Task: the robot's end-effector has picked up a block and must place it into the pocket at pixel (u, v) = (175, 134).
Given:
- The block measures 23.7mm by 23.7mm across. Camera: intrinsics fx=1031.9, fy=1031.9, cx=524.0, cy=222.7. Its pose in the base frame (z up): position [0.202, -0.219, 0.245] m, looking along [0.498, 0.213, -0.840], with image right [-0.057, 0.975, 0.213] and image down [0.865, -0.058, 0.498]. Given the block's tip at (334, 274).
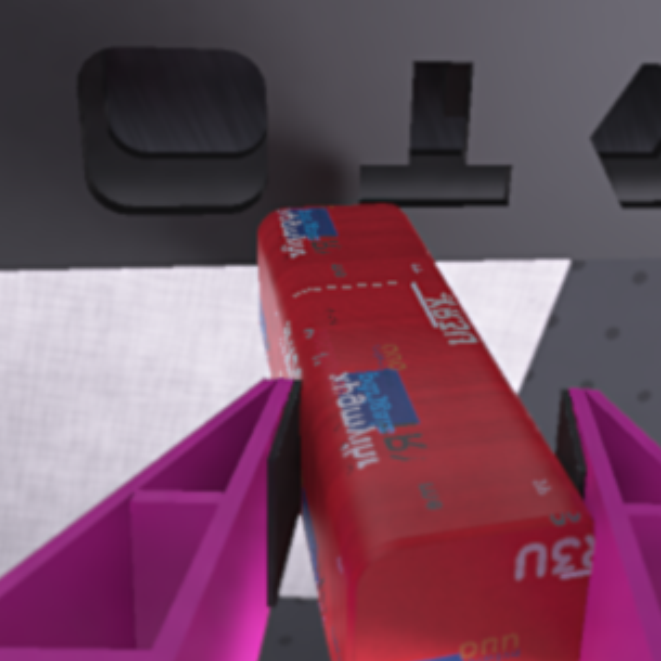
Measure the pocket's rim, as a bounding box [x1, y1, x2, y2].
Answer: [72, 44, 268, 216]
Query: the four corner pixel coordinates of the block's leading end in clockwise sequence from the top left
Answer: (261, 212), (405, 205), (401, 330), (263, 342)
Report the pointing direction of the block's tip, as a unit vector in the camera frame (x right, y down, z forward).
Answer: [-0.32, -0.37, 0.87]
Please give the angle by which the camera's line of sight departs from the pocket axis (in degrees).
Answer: 21
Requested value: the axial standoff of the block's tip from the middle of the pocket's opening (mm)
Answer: 16.5
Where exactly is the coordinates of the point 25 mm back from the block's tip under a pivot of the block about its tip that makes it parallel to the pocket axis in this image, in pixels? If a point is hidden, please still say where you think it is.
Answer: (345, 358)
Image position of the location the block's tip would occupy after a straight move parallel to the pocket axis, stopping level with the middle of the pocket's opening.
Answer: (328, 230)
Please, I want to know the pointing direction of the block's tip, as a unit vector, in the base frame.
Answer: [0.14, -0.11, -0.98]
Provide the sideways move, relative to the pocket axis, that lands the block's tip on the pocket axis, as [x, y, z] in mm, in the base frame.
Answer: [-18.5, -23.4, -1.6]
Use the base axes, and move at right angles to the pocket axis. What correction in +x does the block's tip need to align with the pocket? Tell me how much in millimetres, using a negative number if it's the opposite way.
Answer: -18.5
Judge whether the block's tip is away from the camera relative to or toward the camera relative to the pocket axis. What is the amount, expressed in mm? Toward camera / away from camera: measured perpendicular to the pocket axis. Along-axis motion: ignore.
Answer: 16.5 mm away
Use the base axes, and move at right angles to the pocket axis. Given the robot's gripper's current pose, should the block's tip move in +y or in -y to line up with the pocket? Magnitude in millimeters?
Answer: 23.4 mm -y
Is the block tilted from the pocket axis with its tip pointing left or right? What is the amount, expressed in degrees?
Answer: 6° left
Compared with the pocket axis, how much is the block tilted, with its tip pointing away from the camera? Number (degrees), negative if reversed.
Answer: 3
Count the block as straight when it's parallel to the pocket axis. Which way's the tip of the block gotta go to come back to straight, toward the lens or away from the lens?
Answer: Toward
